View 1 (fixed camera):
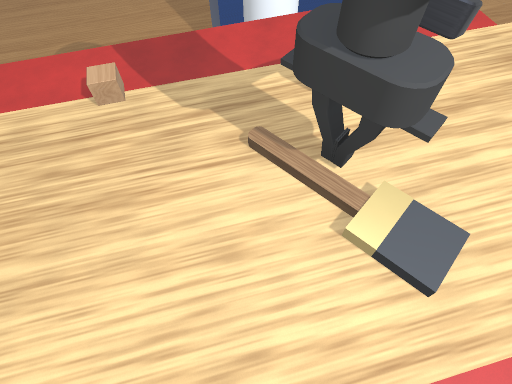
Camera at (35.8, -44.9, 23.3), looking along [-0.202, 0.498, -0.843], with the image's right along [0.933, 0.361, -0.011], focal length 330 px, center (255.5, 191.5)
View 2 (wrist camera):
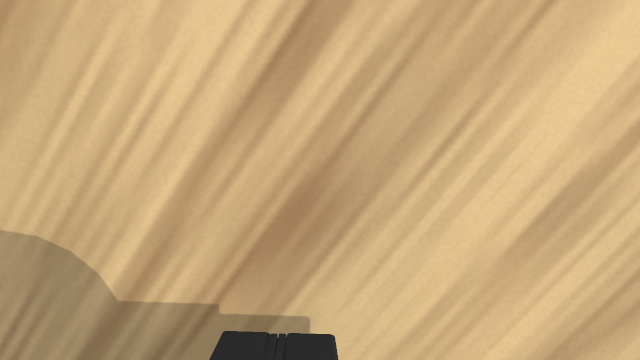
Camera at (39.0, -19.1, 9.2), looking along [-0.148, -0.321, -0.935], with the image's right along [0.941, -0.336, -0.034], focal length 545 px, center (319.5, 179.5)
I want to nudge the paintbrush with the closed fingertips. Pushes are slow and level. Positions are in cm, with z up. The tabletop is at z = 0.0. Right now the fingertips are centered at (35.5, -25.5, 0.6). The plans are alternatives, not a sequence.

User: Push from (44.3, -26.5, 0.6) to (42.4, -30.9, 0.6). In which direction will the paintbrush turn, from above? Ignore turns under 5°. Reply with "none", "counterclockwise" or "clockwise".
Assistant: clockwise

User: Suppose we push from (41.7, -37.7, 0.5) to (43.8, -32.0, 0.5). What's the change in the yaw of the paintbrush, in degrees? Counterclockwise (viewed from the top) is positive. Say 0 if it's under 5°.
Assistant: 16

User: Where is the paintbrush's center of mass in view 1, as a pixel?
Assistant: (363, 207)
